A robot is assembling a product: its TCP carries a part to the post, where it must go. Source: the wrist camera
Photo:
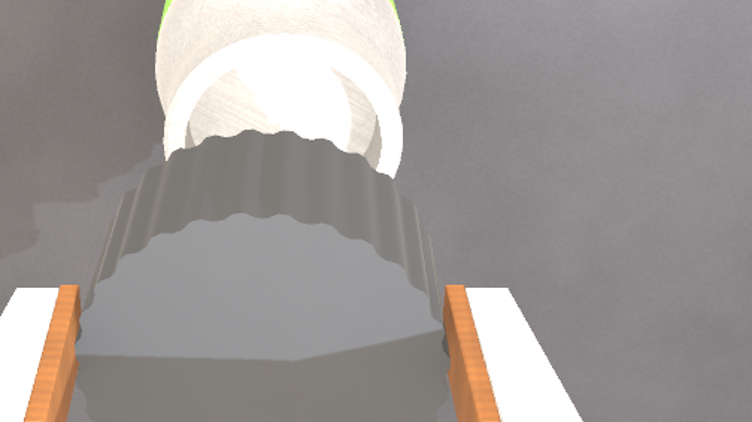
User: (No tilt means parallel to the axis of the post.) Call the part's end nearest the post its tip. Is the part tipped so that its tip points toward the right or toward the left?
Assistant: Its tip points toward the right.
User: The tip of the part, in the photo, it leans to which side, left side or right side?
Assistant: right
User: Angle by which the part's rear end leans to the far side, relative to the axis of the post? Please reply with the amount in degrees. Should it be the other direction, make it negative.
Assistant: 0.0
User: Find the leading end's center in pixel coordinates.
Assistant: (267, 275)
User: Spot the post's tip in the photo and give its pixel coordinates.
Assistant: (283, 145)
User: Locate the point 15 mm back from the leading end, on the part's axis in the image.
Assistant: (262, 344)
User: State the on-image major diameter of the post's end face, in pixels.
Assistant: 230
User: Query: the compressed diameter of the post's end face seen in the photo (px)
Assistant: 200
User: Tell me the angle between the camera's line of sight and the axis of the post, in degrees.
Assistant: 29.6
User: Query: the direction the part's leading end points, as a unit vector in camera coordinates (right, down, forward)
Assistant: [0.05, -0.40, 0.92]
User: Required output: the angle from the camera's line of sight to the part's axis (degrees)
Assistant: 36.2
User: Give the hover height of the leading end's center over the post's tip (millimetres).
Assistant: 37.3
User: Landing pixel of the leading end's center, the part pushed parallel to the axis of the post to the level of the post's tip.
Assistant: (266, 145)
